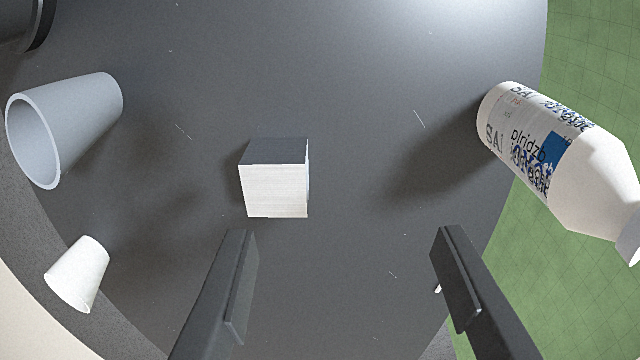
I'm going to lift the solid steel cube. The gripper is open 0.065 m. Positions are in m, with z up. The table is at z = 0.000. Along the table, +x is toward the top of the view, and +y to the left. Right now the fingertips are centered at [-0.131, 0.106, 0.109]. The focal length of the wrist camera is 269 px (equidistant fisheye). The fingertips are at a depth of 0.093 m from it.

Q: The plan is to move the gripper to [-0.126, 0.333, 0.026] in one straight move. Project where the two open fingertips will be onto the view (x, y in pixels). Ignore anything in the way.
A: [50, 153] and [89, 148]

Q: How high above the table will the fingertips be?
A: 0.026 m

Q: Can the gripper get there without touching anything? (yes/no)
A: no

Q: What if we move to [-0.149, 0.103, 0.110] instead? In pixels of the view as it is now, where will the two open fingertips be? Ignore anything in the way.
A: [271, 277] and [428, 272]

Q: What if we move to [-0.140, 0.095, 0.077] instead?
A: [294, 210] and [427, 207]
